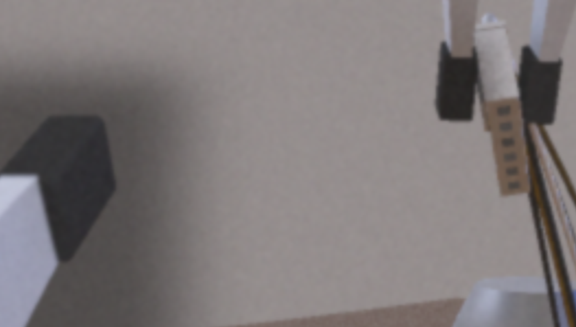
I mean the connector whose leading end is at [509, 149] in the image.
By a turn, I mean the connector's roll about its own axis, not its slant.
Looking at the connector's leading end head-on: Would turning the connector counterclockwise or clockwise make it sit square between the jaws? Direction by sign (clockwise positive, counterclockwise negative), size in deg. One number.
16
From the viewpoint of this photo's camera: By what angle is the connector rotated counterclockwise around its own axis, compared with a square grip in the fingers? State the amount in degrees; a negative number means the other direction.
16
